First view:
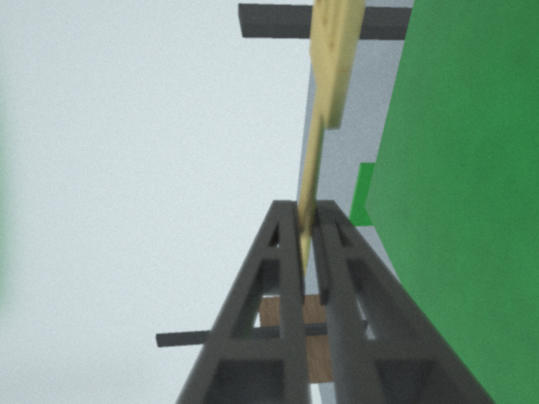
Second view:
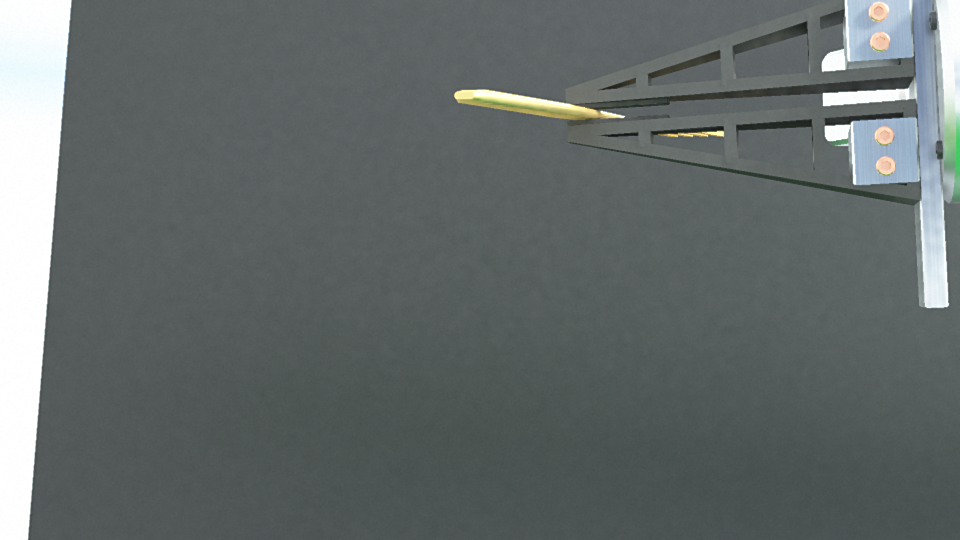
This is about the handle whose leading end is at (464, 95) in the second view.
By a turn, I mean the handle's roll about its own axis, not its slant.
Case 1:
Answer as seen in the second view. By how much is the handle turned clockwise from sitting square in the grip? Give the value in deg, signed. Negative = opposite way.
5
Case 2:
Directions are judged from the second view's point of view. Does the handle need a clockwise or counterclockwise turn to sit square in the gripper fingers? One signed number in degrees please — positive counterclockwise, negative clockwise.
5
